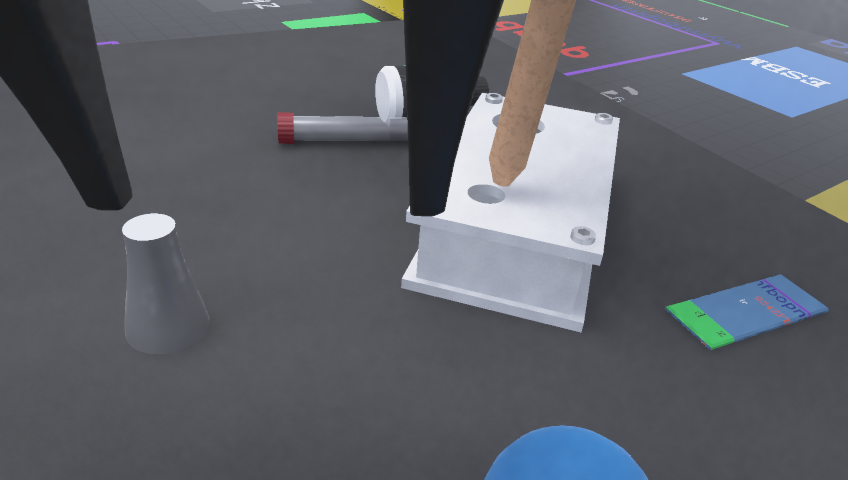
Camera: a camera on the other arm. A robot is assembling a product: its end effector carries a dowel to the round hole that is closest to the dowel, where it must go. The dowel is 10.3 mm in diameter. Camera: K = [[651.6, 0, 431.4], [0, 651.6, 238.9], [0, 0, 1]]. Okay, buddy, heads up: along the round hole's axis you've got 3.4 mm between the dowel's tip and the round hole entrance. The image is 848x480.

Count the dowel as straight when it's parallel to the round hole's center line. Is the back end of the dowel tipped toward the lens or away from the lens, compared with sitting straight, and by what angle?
Away from the lens, 7°
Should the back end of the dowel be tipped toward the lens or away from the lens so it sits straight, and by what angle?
Toward the lens, 7°
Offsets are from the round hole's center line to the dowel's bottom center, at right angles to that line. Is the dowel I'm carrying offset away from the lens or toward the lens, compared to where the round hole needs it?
It's offset away from the lens.
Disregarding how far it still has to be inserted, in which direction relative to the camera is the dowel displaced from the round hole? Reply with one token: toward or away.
away
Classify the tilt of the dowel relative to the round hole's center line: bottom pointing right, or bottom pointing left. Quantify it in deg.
6° left
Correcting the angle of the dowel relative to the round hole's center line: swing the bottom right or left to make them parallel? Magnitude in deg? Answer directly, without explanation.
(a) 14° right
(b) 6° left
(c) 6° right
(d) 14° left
c
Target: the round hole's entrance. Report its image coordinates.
(486, 193)
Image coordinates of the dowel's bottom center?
(501, 182)
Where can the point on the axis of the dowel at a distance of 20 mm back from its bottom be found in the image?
(521, 113)
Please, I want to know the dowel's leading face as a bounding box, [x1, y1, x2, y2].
[492, 179, 509, 186]
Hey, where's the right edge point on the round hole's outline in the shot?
(505, 196)
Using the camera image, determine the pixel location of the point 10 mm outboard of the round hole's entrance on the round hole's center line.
(491, 161)
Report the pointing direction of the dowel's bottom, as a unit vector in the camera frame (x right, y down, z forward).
[-0.21, 0.86, 0.46]
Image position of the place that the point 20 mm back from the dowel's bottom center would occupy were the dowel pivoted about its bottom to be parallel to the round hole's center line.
(512, 114)
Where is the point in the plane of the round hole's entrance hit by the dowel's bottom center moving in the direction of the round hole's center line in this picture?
(499, 193)
